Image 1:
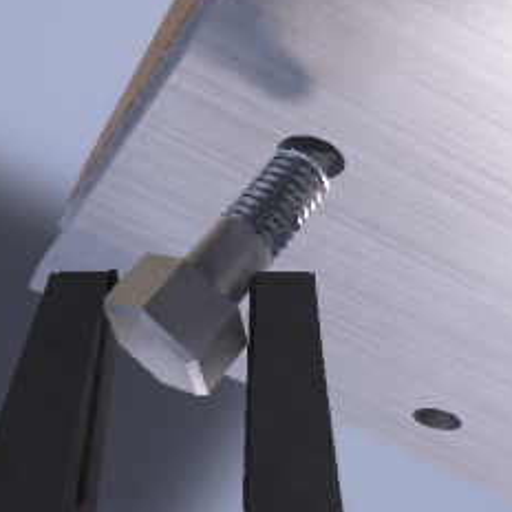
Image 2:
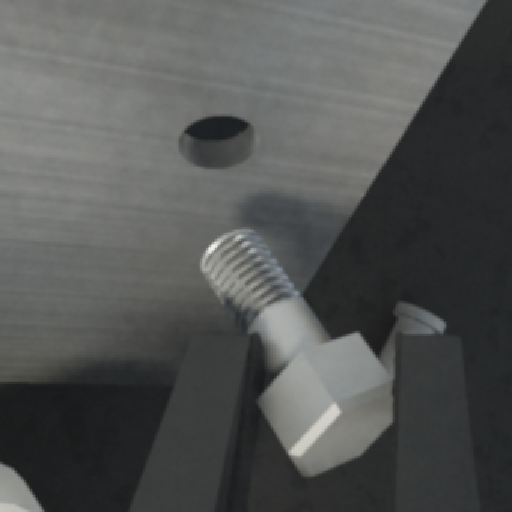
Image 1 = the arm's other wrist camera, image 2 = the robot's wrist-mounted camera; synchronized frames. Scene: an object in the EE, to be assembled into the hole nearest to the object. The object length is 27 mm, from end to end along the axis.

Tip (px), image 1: (303, 172)
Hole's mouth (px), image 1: (310, 158)
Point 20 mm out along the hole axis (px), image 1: (273, 291)
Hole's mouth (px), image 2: (218, 143)
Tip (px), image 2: (230, 252)
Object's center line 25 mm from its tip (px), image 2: (339, 416)
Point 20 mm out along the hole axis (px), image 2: (234, 284)
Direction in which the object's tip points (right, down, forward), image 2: [-0.57, -0.62, 0.54]
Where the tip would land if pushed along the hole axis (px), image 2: (224, 193)
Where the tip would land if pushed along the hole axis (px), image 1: (319, 114)
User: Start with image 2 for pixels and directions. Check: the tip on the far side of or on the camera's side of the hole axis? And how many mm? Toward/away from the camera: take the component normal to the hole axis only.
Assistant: Far side, 9.5 mm
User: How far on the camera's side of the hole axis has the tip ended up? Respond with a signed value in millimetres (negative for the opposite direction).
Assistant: -9.5
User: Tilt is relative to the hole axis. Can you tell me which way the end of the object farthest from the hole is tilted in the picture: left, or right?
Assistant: Right
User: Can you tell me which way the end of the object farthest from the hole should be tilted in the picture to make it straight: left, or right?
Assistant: Left
